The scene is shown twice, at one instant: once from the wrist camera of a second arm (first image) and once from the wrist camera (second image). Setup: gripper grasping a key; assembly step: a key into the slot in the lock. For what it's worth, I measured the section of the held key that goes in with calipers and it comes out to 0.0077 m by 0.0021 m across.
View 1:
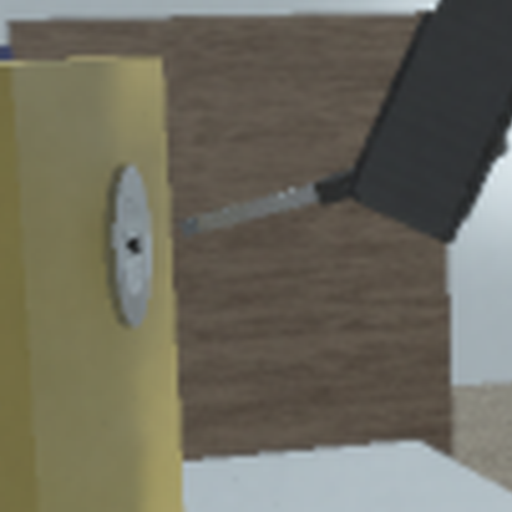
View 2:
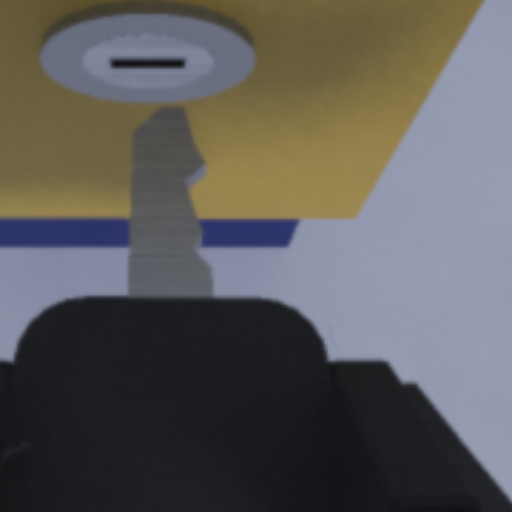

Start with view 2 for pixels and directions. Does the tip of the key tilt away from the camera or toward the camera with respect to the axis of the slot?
Away
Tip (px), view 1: (183, 228)
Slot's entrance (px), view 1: (133, 246)
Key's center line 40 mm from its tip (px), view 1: (459, 153)
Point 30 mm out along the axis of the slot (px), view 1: (348, 242)
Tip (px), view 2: (172, 113)
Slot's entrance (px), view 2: (147, 62)
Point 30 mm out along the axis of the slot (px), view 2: (144, 360)
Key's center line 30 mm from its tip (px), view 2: (170, 414)
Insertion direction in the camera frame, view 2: [0.00, -0.90, 0.44]
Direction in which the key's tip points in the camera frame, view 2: [0.00, -0.76, 0.64]
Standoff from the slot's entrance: 6.5 mm
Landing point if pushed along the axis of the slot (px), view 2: (172, 54)
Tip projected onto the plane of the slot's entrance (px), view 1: (137, 229)
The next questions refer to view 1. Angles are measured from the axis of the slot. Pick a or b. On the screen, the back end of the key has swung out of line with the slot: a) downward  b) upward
b
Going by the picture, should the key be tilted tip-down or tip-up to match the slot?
tip-up
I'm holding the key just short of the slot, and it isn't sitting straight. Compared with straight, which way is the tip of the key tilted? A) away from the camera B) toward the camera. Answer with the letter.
A
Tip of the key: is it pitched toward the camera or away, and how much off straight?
Away, 2°
